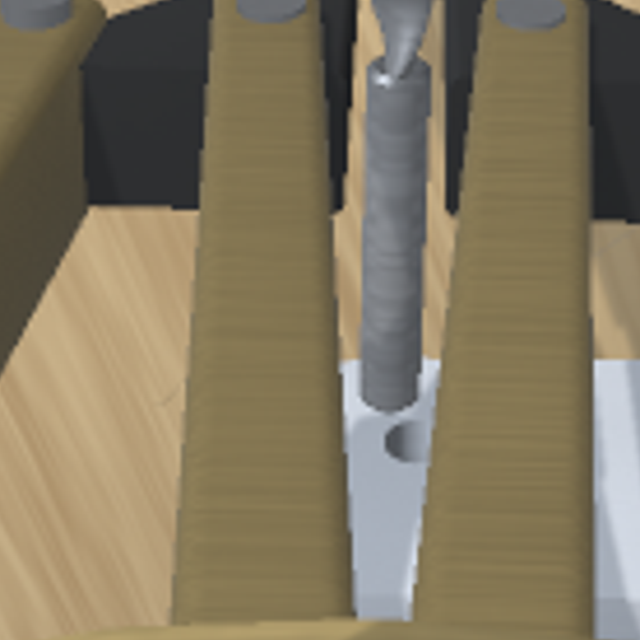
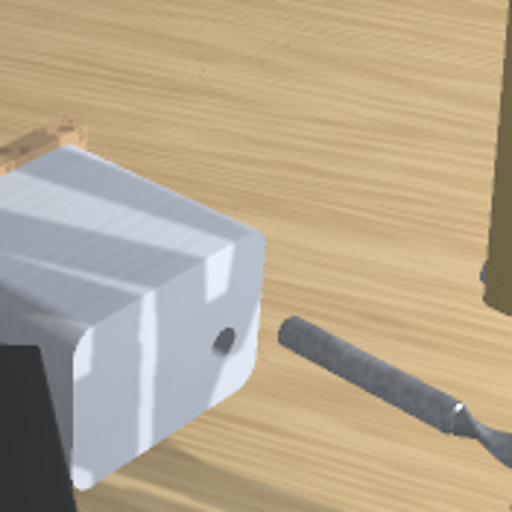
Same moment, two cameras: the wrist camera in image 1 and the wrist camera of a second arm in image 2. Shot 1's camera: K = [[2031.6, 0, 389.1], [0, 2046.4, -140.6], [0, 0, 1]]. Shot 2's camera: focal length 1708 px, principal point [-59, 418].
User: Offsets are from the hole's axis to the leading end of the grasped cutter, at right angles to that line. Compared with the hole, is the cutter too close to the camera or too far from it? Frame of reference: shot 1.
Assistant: Too close
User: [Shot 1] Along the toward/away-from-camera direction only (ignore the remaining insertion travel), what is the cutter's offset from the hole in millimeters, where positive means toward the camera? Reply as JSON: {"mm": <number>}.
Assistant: {"mm": 7.7}
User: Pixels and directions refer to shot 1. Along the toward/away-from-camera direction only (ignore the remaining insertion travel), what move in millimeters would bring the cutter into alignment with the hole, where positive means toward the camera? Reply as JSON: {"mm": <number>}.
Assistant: {"mm": -7.7}
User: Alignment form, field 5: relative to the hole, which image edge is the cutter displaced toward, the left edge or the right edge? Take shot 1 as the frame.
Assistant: Left edge
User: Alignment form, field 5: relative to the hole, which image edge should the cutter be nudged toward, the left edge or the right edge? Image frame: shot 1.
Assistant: Right edge
